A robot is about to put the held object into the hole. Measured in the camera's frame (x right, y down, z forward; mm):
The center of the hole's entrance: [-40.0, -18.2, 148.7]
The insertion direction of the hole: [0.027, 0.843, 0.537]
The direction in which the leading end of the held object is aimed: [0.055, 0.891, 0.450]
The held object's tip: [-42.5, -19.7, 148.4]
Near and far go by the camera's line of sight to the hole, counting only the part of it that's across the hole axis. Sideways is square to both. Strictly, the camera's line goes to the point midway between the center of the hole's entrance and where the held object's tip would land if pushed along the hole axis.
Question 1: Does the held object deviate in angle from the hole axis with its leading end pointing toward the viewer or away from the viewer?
Toward
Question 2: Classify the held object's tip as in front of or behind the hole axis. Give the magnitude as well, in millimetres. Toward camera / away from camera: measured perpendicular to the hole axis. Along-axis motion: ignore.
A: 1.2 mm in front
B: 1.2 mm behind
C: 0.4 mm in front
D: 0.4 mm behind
B
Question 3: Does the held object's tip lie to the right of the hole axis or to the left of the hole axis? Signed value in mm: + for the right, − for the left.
-2.2
